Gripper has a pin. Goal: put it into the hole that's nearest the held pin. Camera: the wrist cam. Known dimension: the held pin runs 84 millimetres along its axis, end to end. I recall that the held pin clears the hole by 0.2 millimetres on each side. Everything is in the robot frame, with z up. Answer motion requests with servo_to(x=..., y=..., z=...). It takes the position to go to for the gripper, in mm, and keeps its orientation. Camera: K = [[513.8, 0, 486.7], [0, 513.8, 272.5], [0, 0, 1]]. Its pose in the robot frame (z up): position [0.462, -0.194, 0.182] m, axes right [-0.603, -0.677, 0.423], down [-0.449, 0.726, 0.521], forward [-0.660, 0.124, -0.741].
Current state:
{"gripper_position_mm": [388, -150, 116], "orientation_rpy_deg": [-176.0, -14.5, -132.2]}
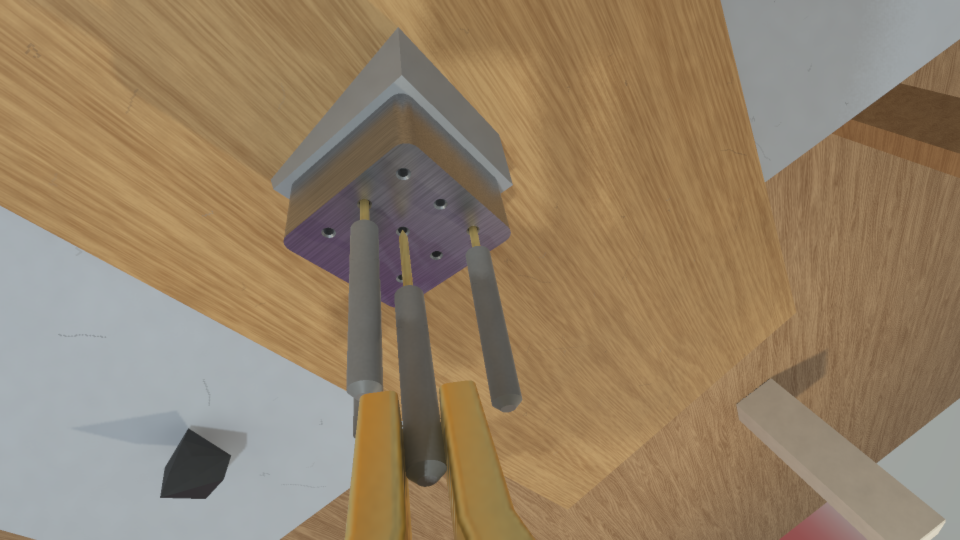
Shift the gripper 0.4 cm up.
servo_to(x=388, y=-150, z=120)
